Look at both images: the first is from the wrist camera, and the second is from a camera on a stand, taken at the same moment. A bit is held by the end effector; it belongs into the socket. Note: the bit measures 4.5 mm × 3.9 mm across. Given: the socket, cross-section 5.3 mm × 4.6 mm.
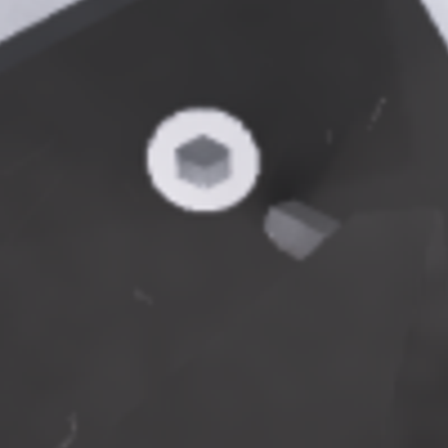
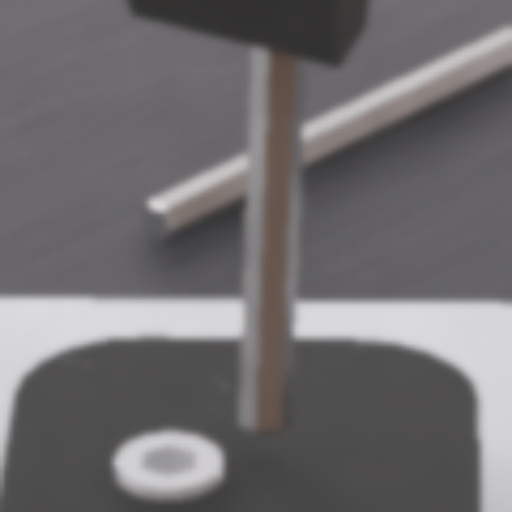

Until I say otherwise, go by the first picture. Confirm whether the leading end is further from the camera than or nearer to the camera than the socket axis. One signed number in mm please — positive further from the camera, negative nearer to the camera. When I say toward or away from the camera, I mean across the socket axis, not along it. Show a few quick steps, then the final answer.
The first picture: leading end at (285, 223), socket at (203, 162)
The second picture: leading end at (264, 429), socket at (169, 460)
Let g be the gap along the axis, d the offset away from the first picture's camera, and s the offset to the right in the first picture
s ≈ 6.1 mm
In the first picture it looks 5.6 mm out along the axis: 0.35 g + 0.94 d - 0.06 s = 5.6
In the second picture it looks 2.4 mm out along the axis: 0.86 g - 0.24 d + 0.45 s = 2.4
Solving: g = 1.2 mm, d = 5.9 mm
=> +5.9

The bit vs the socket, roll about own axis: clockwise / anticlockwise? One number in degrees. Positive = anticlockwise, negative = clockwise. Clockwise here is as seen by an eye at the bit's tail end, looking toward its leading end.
-22

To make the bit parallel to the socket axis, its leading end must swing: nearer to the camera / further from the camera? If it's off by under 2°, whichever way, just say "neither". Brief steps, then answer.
Leading end at (285, 223)
10 mm back along its center line: (332, 248)
If it were straight, that would be at (294, 270)
The difference has a component of 14.4 px nearer to the camera
At about 10.99 px/mm, that's 14.4 / 10.99 = 1.3 mm
Its tail end leans asin(1.3 / 10) = 7° that way, so its leading end points further from the camera
=> Nearer

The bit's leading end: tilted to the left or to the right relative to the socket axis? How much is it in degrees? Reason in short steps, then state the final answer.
Leading end at (285, 223)
10 mm back along its center line: (332, 248)
If it were straight, that would be at (294, 270)
The difference has a component of 40.2 px to the right
At about 12.45 px/mm, that's 40.2 / 12.45 = 3.2 mm
Its tail end leans asin(3.2 / 10) = 19° that way, so its leading end points to the left
=> Left, 19°
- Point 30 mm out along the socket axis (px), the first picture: (214, 314)
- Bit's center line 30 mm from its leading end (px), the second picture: (278, 65)
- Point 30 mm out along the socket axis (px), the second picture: (166, 132)
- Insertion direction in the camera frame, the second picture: [0.03, 0.79, 0.62]
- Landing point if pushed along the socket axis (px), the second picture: (264, 443)
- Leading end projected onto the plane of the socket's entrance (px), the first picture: (284, 217)

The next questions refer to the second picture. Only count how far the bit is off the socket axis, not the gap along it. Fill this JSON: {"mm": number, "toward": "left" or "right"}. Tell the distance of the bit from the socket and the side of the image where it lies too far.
{"mm": 8.0, "toward": "right"}

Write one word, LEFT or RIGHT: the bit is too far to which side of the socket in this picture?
RIGHT
